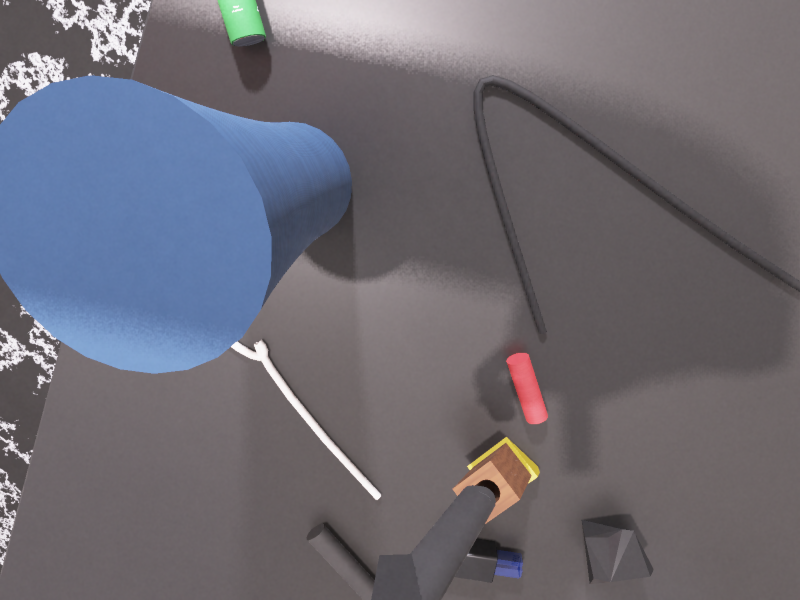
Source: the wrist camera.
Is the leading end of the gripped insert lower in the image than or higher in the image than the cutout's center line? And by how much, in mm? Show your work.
Tip at [478, 499], cutout at [485, 494]
Gap along the axis ≈ 47.8 mm
Pushed straight in, it lands at [504, 463]
Its miss has a component of 33.7 px toward the top of the picture
Scale that way ≈ 2.23 px/mm
Offset = 33.7 / 2.23 = 15.1 mm
Final answer: higher, 15.1 mm
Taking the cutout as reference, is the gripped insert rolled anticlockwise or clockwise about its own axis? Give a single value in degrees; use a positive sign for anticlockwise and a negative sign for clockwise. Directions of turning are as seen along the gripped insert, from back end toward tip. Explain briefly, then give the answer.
Across its tip, its midline runs from [461, 496] to [495, 501]
Matched to the cutout, that would run from [465, 508] to [491, 489]
So it's rolled about 39° clockwise
Final answer: -39
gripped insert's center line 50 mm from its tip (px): [433, 563]
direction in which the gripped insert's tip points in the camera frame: [0.39, 0.04, 0.92]
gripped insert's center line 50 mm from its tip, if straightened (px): [430, 563]
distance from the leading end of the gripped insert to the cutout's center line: 17.6 mm
